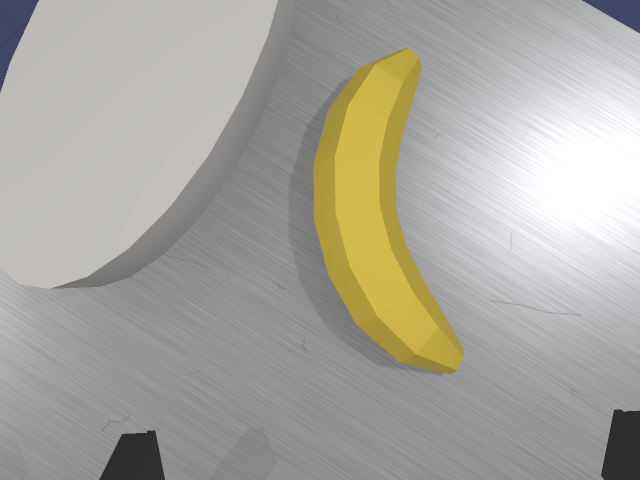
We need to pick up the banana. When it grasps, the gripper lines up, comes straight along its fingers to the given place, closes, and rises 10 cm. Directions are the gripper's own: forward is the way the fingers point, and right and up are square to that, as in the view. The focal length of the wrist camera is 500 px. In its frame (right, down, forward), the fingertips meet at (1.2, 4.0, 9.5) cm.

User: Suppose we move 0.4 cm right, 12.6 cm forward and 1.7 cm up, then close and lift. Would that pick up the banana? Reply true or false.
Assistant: true
